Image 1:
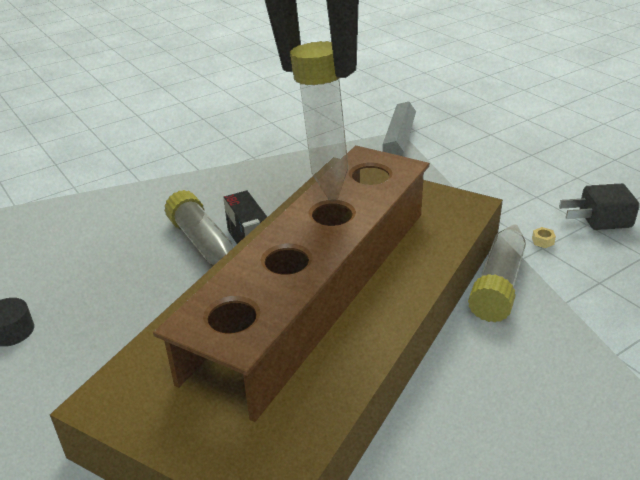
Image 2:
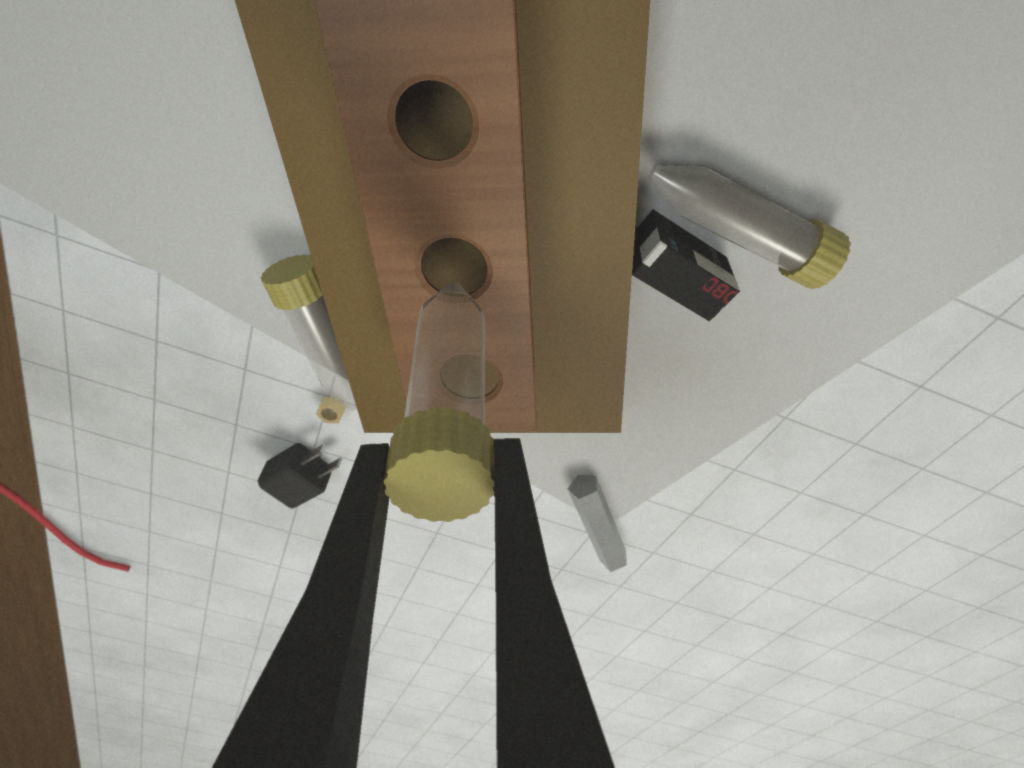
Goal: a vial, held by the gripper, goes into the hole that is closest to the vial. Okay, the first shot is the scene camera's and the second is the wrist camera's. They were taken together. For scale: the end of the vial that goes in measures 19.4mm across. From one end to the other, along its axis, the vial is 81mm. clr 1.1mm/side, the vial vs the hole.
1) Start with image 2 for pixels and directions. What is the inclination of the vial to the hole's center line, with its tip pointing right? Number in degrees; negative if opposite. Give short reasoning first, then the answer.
Tip at x=453, y=288
50 mm back along its center line: x=446, y=393
If it were straight, that would be at x=427, y=393
The difference has a component of 18.1 px right
At about 3.94 px/mm, that's 18.1 / 3.94 = 4.6 mm
Its tail end leans asin(4.6 / 50) = 5° that way, so its tip points left
Final answer: -5
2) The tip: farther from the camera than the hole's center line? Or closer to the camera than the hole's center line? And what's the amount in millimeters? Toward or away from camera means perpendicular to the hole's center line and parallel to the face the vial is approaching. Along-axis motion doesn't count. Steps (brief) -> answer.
Image 2: tip at x=453, y=288, hole at x=453, y=270
Image 1: tip at x=333, y=199, hole at x=332, y=212
Let g be the gap along the axis, d the offset away from image 2's camera, and s the offset to the right in image 2
s ≈ 1.5 mm
In image 2 it looks 5.4 mm out along the axis: 0.53 g + 0.85 d - 0.01 s = 5.4
In image 1 it looks 7.0 mm out along the axis: 0.83 g + 0.36 d + 0.42 s = 7.0
Solving: g = 6.7 mm, d = 2.2 mm
Final answer: farther, 2.2 mm
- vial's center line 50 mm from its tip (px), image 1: x=323, y=111
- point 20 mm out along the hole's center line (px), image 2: x=444, y=305
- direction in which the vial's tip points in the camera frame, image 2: [-0.03, -0.65, 0.76]
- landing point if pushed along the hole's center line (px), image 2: x=456, y=277
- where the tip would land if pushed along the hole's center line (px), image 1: x=333, y=209
